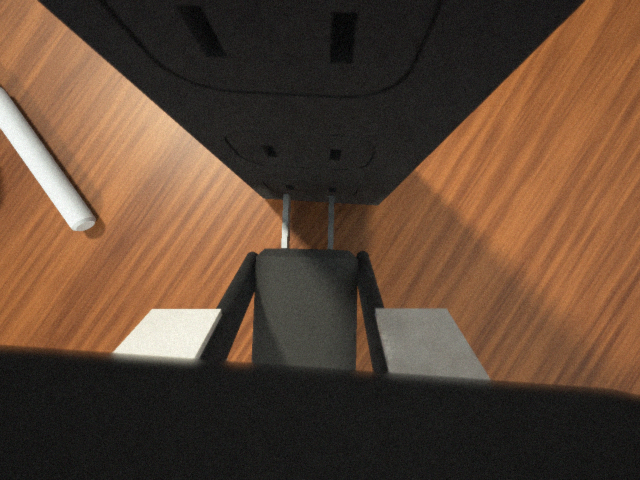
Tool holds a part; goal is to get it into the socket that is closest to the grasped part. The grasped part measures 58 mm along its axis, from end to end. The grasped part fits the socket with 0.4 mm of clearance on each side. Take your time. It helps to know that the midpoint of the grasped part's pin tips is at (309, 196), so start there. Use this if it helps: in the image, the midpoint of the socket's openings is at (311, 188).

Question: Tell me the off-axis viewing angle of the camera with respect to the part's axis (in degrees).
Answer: 78 degrees
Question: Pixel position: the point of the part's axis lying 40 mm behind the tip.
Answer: (305, 338)
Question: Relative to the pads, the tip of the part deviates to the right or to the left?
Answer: Right
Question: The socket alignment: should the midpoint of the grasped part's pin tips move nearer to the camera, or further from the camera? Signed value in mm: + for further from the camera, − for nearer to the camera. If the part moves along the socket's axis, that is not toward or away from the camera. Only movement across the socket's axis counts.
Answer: 3.2
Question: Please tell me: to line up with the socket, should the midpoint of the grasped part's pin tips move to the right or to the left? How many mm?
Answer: Right, 0.4 mm
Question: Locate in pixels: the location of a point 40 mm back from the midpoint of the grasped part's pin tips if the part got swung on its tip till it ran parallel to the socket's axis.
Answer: (300, 337)
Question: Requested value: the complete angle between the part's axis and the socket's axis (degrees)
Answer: 3 degrees
